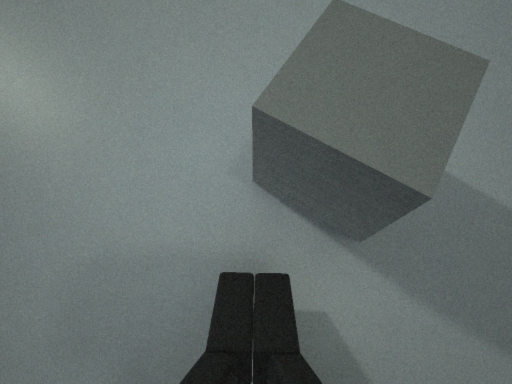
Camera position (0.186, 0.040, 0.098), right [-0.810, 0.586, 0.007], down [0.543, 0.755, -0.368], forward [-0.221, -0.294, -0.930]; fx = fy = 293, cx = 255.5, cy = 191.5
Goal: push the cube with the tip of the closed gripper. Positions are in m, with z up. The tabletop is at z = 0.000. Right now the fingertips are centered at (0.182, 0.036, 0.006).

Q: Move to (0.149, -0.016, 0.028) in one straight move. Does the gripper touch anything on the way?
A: Yes

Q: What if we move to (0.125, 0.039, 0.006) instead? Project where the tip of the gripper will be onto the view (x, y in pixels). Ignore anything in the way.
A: (395, 191)

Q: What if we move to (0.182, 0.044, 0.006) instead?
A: (269, 311)
